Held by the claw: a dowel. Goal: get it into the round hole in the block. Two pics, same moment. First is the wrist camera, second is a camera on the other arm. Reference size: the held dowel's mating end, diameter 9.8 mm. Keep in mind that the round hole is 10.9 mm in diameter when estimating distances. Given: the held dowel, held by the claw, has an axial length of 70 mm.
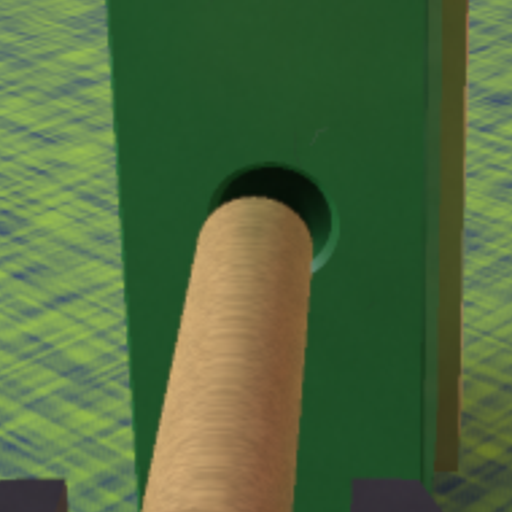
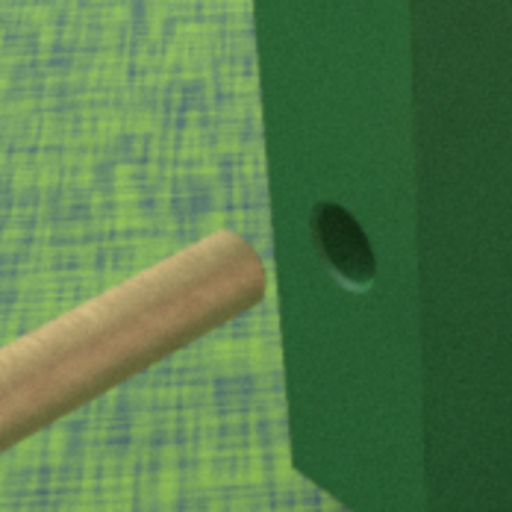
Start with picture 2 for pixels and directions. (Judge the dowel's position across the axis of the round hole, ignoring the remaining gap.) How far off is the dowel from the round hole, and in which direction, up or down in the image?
4 mm up
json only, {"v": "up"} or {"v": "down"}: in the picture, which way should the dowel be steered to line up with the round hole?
{"v": "down"}
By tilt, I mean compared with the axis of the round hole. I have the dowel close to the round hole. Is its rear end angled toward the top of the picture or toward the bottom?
Bottom
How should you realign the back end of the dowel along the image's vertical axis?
Tilt it up
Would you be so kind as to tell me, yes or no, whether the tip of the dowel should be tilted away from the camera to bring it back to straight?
No
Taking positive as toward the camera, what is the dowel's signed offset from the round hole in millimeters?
+4 mm
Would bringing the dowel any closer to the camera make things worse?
Yes
